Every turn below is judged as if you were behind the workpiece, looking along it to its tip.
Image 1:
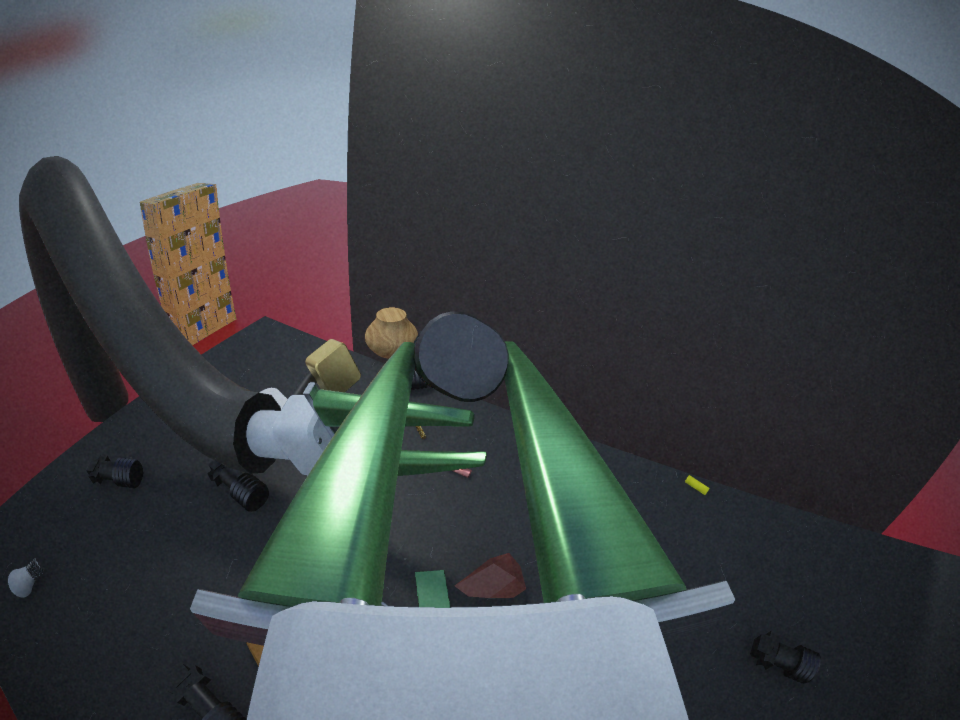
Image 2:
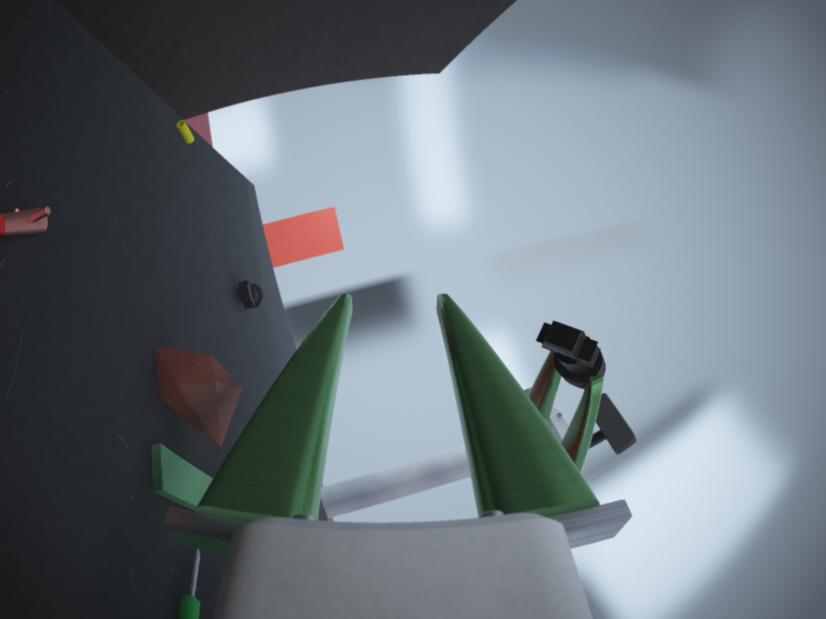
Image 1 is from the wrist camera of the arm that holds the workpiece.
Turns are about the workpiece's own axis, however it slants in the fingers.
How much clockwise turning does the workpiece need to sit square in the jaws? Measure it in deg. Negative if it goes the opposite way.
-30
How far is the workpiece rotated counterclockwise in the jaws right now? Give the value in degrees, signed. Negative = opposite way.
-30
